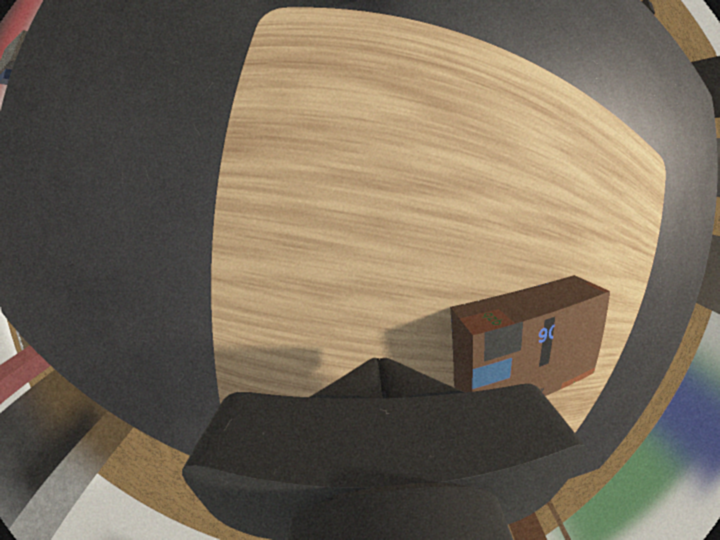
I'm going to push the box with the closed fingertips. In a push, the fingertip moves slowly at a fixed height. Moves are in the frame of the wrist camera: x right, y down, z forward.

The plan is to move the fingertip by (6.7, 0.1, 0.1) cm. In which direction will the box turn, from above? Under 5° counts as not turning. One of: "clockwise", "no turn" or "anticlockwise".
no turn

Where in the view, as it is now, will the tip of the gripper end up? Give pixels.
(497, 360)

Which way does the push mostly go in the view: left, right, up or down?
right

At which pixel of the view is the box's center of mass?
(532, 344)

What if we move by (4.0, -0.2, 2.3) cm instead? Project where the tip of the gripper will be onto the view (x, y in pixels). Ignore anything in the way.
(441, 347)
